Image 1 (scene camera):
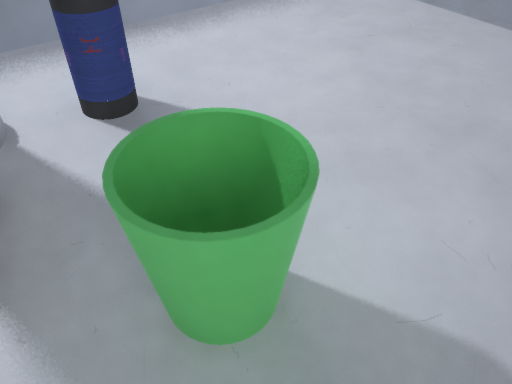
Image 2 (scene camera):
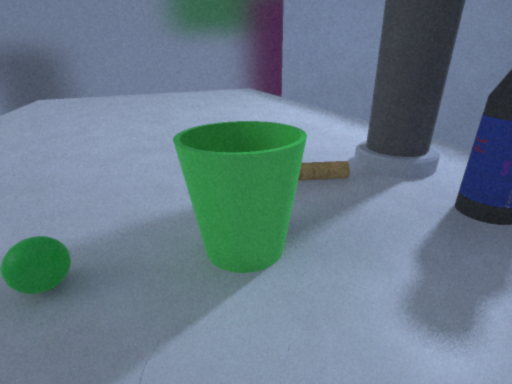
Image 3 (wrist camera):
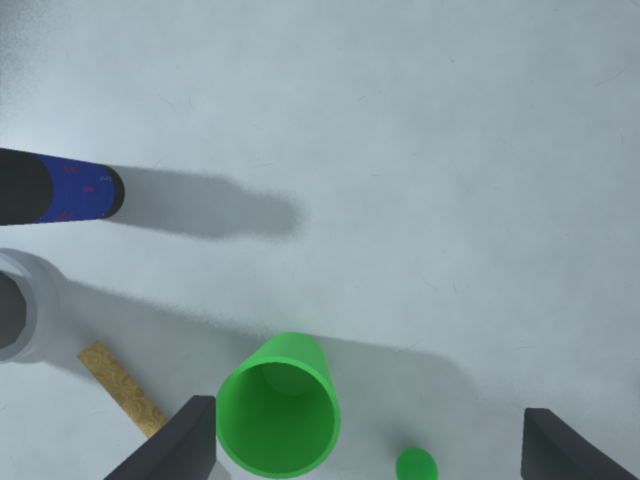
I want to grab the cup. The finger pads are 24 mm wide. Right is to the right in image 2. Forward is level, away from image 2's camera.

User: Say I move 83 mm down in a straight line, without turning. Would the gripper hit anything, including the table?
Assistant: No.
